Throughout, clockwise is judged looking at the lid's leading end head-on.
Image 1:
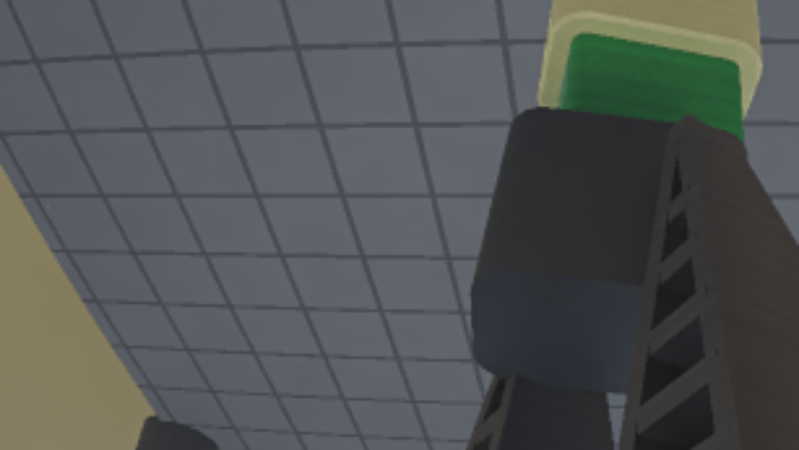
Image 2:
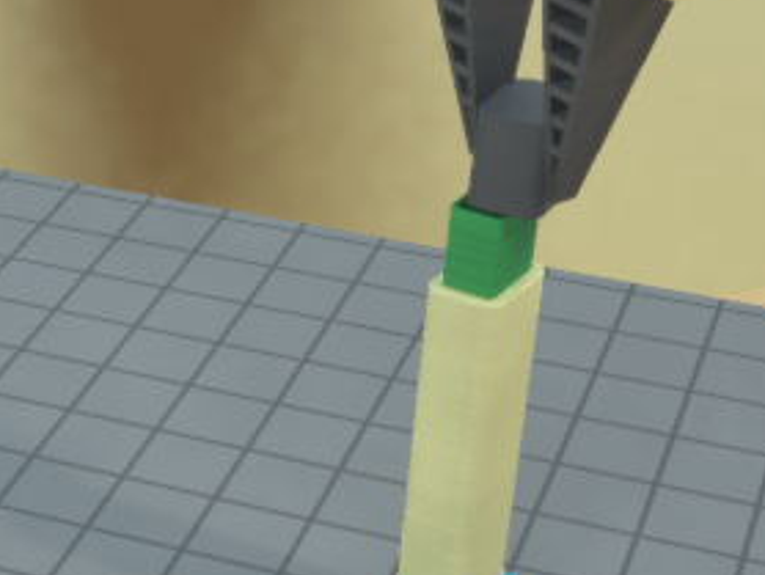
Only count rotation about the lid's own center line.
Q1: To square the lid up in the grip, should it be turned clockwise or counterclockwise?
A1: counterclockwise

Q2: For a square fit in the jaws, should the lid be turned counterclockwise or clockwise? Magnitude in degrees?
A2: counterclockwise, 29 deg
